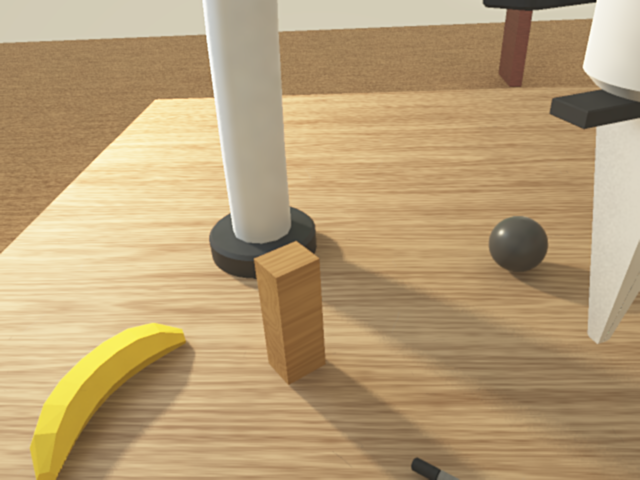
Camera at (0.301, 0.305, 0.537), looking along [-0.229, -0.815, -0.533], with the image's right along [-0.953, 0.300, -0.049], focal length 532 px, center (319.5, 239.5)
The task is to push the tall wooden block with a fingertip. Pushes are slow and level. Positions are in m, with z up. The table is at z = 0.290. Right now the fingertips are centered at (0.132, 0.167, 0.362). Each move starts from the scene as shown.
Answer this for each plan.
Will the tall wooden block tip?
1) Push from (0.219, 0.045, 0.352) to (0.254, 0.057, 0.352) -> Yes
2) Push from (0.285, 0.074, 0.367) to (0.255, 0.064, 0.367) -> Yes
